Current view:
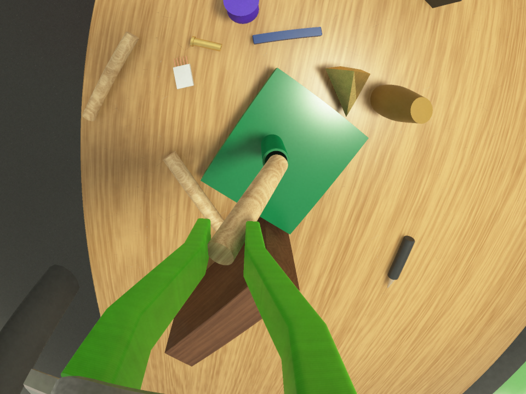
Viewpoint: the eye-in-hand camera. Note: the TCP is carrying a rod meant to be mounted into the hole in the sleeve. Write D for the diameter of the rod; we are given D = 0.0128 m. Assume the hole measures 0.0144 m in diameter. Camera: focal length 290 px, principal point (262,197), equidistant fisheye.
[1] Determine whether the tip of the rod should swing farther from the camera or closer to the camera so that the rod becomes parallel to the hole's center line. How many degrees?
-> 5 degrees farther
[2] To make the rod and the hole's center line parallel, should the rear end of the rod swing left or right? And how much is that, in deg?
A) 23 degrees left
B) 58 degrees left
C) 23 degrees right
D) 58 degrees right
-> C
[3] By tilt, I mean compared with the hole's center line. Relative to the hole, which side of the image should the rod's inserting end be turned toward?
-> Left
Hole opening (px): (276,161)
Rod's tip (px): (277,163)
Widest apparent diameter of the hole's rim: 23 px
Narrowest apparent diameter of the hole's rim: 22 px
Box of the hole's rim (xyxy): [264, 150, 287, 172]
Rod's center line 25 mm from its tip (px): (264,184)
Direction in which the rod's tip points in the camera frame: [0.33, -0.54, 0.77]
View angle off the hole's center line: 18 degrees
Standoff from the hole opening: 2.7 mm
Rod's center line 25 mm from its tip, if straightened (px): (281,178)
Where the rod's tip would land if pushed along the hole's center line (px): (277,162)
